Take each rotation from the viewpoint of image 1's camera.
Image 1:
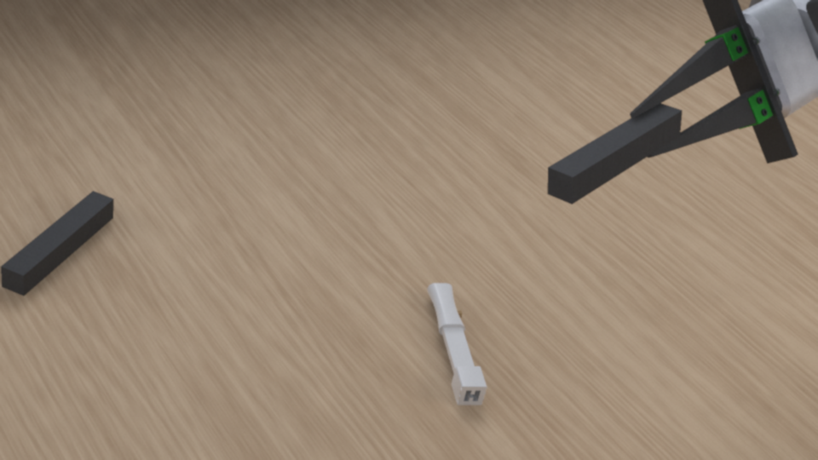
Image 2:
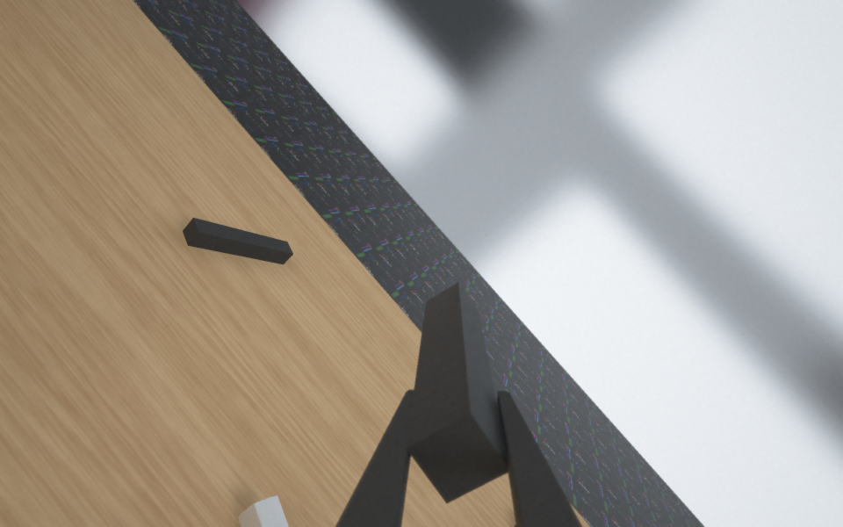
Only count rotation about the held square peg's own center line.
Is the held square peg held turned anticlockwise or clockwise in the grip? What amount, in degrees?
clockwise, 32°
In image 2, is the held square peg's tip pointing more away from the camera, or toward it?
away
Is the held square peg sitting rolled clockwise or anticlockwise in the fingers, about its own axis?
clockwise
